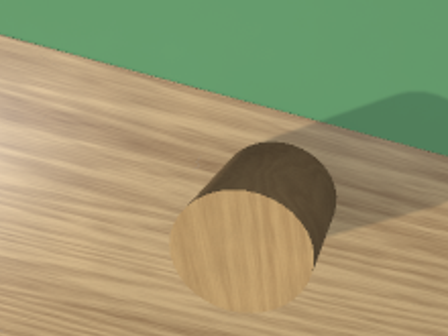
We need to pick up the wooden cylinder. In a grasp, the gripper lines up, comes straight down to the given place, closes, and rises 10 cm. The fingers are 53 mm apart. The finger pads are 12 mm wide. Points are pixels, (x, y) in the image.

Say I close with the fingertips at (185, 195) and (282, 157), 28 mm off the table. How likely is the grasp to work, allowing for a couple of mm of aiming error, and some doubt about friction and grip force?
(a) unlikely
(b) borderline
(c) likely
b
